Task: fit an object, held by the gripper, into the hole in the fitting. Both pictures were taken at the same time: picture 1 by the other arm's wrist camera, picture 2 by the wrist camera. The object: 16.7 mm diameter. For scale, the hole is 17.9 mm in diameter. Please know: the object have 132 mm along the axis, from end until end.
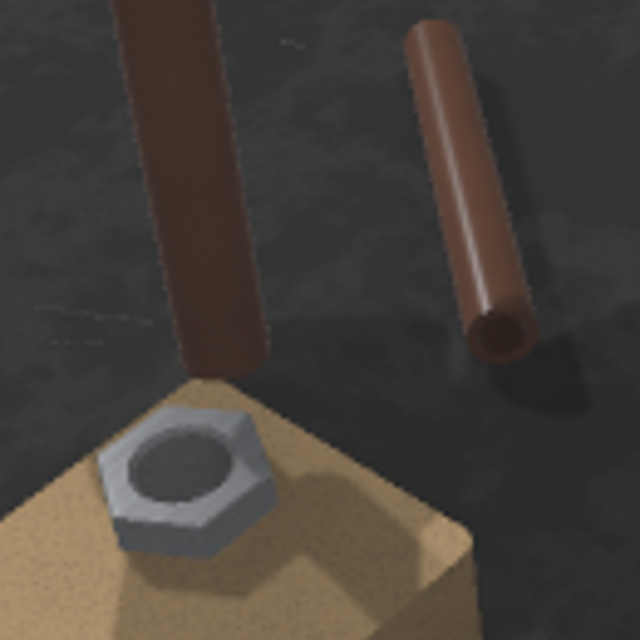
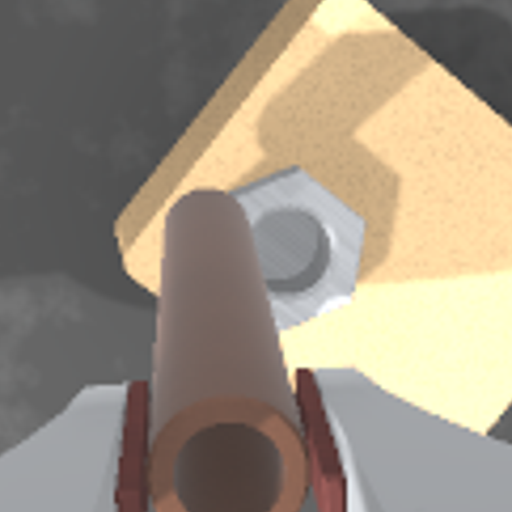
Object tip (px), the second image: (207, 230)
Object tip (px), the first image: (226, 354)
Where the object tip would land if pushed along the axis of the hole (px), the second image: (201, 221)
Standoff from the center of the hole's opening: 10 mm
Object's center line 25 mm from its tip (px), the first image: (204, 239)
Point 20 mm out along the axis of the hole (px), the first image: (161, 381)
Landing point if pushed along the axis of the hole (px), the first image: (234, 395)
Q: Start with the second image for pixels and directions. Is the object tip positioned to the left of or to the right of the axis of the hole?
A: Left
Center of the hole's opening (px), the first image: (181, 463)
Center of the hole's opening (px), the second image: (289, 253)
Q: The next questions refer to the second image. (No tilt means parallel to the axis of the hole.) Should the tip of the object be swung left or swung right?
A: It should be swung left.
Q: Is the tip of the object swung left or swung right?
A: It's swung right.
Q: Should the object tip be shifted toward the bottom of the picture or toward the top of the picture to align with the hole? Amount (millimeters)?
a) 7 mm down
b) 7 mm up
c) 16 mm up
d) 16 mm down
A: a
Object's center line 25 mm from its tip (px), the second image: (209, 256)
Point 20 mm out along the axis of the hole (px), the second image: (307, 273)
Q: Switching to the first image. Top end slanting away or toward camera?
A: away
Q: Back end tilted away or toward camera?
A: away
